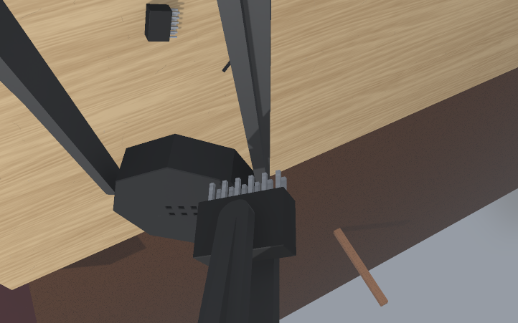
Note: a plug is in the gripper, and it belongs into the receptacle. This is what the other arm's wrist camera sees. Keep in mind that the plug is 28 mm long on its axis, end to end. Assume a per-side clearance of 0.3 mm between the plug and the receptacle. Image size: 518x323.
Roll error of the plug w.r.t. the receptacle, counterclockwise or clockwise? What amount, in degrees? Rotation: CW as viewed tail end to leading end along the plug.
Counterclockwise, 19°

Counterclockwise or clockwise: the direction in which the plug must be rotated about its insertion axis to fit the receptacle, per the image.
clockwise

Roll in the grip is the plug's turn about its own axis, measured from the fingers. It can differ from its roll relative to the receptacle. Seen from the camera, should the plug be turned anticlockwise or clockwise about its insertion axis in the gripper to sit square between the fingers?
Anticlockwise

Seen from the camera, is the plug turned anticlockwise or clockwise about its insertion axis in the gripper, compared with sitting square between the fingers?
Clockwise

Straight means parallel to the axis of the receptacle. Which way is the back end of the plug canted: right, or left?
It's canted right.

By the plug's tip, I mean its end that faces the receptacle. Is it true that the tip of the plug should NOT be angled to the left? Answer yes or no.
yes

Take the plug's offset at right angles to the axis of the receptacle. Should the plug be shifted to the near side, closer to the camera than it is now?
No

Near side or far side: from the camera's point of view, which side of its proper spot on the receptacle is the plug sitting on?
Near side

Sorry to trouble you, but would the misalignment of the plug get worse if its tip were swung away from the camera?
No

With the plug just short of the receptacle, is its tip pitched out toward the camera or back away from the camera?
Out toward the camera

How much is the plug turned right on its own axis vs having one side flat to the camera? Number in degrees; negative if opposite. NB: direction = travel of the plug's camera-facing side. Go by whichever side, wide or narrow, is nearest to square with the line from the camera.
-27
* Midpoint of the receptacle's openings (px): [201, 211]
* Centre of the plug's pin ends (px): [247, 180]
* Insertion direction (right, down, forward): [0.00, -0.82, 0.57]
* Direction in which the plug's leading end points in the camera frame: [-0.03, -0.88, 0.47]
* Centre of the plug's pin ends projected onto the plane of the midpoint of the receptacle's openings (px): [248, 175]
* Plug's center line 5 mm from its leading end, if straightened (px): [246, 192]
